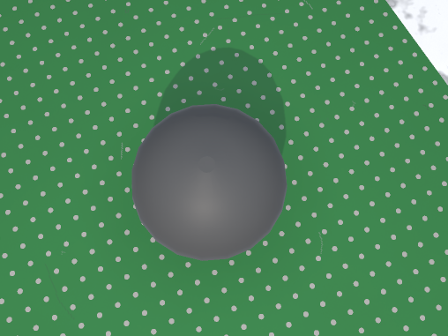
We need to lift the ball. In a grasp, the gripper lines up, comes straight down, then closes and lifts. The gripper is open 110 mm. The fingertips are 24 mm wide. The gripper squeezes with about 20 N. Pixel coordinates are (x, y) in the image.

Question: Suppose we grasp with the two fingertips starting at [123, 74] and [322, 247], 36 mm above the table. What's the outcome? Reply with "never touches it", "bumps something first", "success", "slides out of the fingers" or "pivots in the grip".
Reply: success
